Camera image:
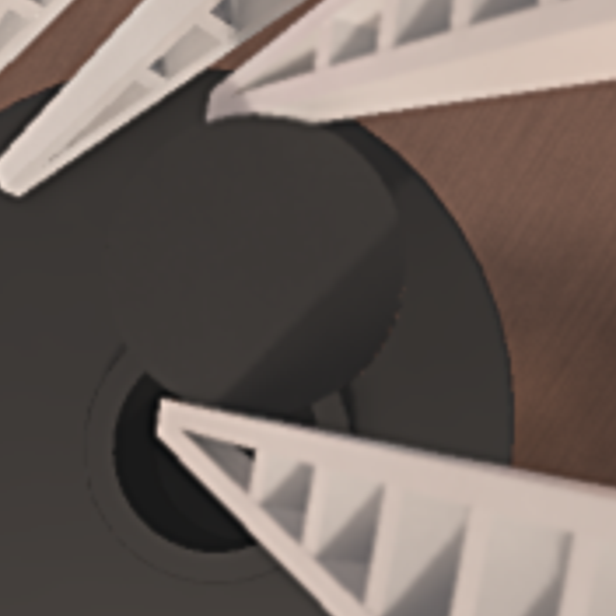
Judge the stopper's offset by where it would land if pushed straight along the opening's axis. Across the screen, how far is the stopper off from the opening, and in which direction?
14 mm to the right
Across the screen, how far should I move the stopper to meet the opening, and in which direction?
14 mm to the left
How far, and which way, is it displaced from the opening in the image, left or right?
14 mm right
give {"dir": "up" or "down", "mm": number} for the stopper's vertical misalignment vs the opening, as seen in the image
{"dir": "up", "mm": 18}
